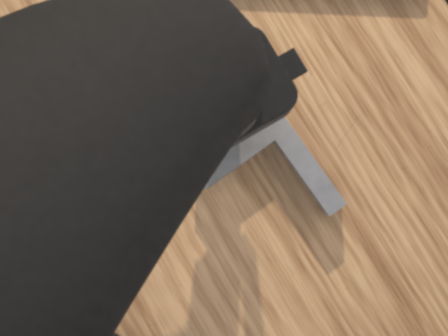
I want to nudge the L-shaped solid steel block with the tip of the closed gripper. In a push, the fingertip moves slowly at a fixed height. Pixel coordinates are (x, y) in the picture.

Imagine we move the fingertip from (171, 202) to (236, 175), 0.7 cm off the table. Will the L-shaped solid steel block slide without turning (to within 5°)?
Yes.
